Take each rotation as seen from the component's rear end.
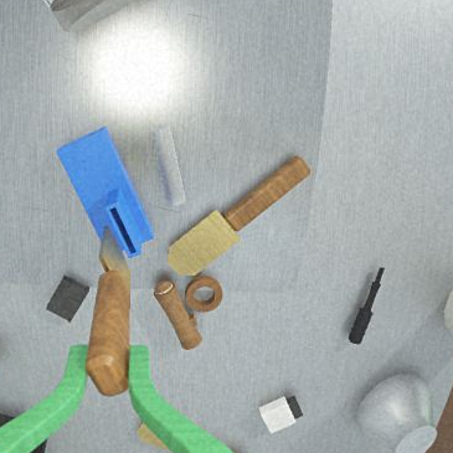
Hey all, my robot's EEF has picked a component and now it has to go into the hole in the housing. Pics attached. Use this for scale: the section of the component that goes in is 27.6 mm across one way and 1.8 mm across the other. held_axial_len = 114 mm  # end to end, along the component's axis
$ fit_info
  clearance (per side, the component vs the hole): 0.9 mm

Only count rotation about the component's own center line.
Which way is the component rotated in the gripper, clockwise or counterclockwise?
Counterclockwise
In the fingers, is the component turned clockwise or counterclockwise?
Counterclockwise
